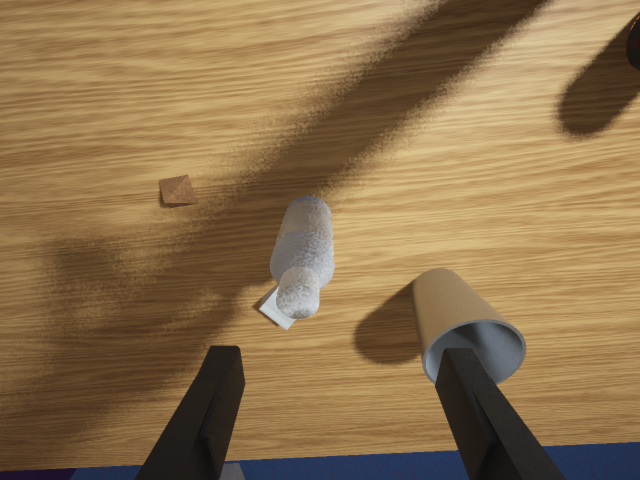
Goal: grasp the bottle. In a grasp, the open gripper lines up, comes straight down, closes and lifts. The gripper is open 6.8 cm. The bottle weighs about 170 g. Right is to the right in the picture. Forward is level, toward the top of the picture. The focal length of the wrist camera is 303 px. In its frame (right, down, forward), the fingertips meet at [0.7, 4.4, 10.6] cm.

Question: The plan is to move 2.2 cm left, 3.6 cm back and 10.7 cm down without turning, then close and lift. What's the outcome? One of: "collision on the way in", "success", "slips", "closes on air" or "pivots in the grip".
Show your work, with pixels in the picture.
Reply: Open fingertips: [253, 280] and [348, 281]
Their height above the table: 11.9 cm
Way in: clear.
The fingers overlap it by 2.5 cm from their tips.
Width at the pads: 2.8 cm
Once gripped, the pads press on it about 30° from head-on.
Weight: about 170 g
Center of mass: [305, 244], 0.0 cm horizontally from the middle of where it's gripped
The pads can hold that.
Answer: success

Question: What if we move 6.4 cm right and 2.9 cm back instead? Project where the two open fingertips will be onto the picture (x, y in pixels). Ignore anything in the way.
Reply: [416, 420] and [593, 423]

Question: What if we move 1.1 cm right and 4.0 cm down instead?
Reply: [287, 296] and [433, 298]
